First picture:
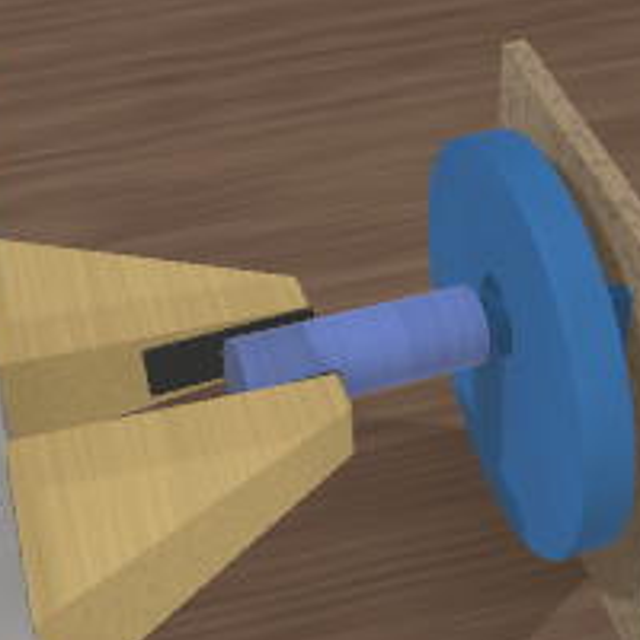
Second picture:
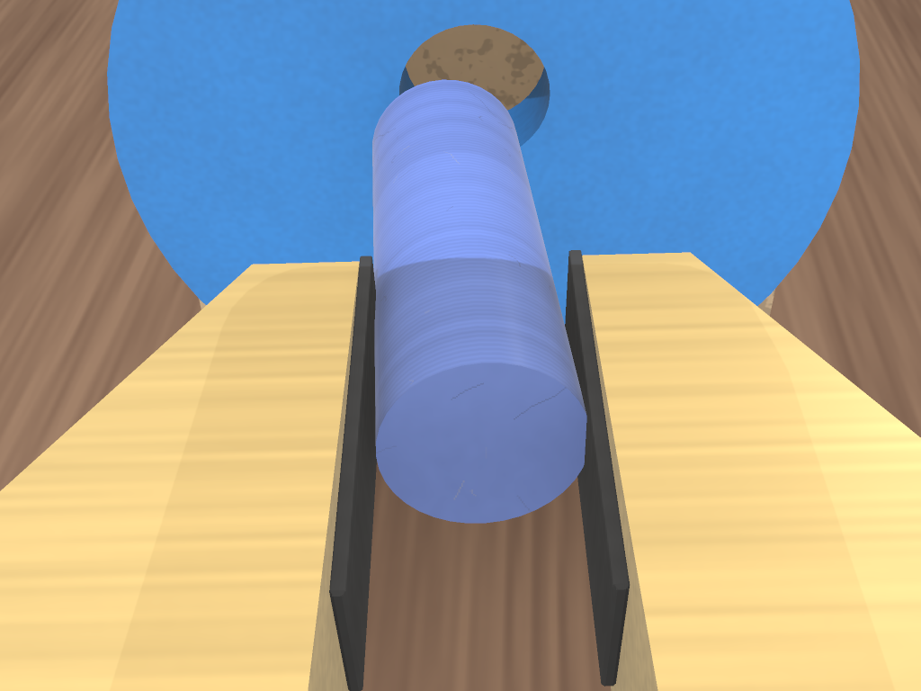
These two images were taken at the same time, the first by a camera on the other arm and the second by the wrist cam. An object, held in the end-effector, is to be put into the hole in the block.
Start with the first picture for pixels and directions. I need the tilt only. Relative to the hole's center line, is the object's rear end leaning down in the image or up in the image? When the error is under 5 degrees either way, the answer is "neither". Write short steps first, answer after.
Tip at (471, 324)
30 mm back along its center line: (296, 366)
If it were straight, that would be at (291, 365)
The difference has a component of 2.2 px down in the image
At about 6.5 px/mm, that's 2.2 / 6.5 = 0.3 mm
Its rear end leans asin(0.3 / 30) = 1° that way, so its tip points up in the image
Final answer: neither
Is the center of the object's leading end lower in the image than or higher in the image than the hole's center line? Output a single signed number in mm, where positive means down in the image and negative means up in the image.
0.4
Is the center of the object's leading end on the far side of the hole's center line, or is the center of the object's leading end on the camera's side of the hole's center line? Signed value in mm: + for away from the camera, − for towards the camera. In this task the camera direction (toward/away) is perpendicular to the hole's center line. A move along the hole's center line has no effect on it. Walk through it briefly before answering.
The first picture: tip at (471, 324), hole at (496, 315)
The second picture: tip at (445, 148), hole at (474, 95)
Let g be the gap along the axis, d the offset away from the first picture's camera, and s the offset downward in the first picture
s ≈ 0.4 mm
In the first picture it looks 4.3 mm out along the axis: 0.96 g + 0.28 d = 4.3
In the second picture it looks -2.6 mm across the axis (right is positive): -0.66 d + 0.75 s = -2.6
Solving: g = 3.2 mm, d = 4.4 mm
Final answer: 4.4
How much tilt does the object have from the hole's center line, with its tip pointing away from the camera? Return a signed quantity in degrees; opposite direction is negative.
7
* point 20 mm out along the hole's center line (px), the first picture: (376, 343)
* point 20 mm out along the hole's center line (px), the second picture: (472, 225)
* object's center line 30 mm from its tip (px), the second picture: (471, 350)
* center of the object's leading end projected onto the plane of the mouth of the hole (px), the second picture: (446, 130)
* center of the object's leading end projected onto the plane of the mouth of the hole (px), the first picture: (489, 320)
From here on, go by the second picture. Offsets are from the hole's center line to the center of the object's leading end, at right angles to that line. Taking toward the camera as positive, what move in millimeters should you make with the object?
3.6 mm
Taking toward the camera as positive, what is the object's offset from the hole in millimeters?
-3.6 mm
